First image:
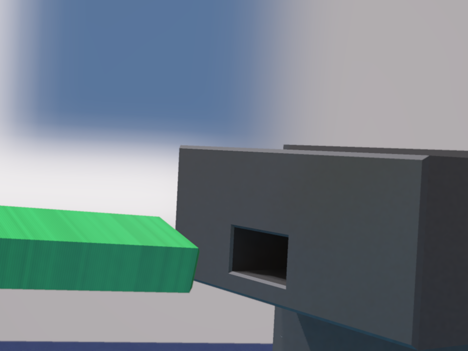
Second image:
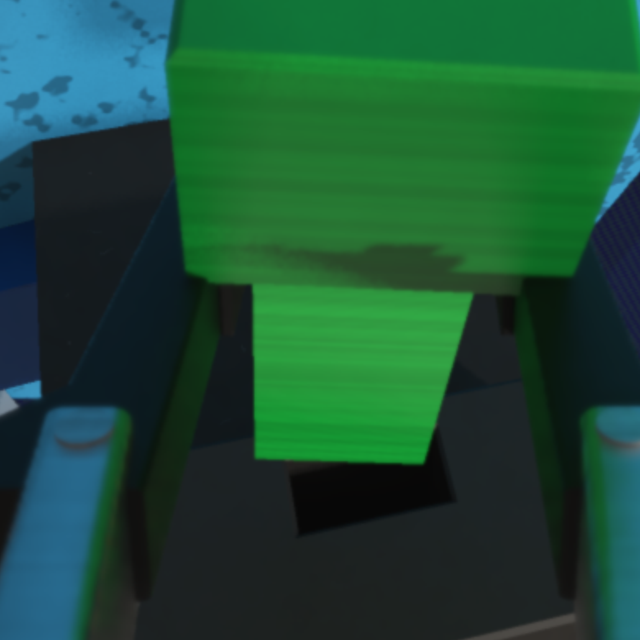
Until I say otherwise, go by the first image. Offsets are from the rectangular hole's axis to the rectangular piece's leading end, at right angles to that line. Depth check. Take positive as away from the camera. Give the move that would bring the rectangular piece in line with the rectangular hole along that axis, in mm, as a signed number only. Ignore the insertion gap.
+5
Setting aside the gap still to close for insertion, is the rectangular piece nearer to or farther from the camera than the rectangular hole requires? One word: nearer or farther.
nearer
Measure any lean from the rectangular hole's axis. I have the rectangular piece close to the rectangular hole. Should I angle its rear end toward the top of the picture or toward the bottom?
Bottom
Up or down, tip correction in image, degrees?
Up 4°
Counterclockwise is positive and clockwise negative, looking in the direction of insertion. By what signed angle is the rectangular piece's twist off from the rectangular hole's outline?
-12°
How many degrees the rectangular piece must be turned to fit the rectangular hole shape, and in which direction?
12° counterclockwise
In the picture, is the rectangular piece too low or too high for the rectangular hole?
It's too high in the picture.
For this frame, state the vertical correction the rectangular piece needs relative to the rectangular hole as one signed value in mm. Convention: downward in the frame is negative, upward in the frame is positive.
-1 mm
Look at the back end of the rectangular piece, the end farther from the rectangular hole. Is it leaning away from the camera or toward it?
Away
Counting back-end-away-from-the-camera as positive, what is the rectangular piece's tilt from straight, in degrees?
4 degrees
